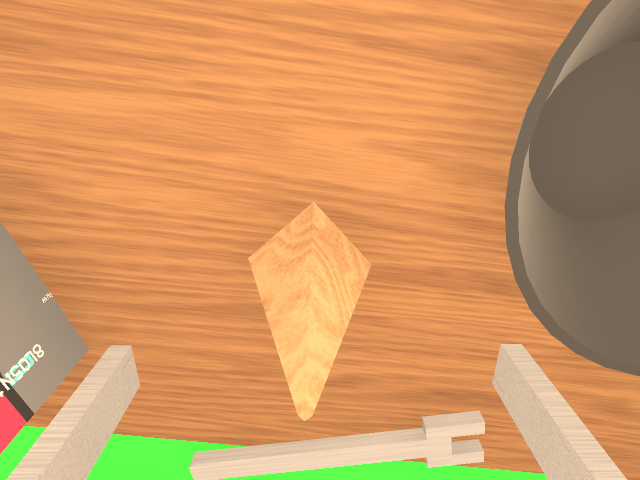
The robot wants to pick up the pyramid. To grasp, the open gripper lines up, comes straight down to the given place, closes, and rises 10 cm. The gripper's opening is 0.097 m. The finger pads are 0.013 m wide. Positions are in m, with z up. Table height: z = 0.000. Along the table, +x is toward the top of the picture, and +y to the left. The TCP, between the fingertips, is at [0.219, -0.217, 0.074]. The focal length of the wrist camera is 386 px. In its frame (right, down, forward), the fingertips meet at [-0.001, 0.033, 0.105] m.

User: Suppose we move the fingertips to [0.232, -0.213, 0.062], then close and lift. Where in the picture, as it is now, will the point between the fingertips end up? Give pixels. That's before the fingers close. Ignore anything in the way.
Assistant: [301, 300]

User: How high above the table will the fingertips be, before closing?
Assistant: 0.062 m

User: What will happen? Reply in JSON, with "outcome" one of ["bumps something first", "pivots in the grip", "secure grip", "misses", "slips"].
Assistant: {"outcome": "misses"}

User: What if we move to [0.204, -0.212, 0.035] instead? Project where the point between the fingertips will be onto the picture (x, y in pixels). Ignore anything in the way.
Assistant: [302, 326]

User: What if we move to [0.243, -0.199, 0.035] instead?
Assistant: [263, 230]

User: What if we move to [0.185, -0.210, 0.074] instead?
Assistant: [294, 451]

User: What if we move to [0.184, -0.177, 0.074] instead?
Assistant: [187, 455]

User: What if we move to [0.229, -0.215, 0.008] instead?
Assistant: [312, 239]

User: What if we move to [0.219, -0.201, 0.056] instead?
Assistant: [265, 324]

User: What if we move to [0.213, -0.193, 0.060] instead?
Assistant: [238, 349]
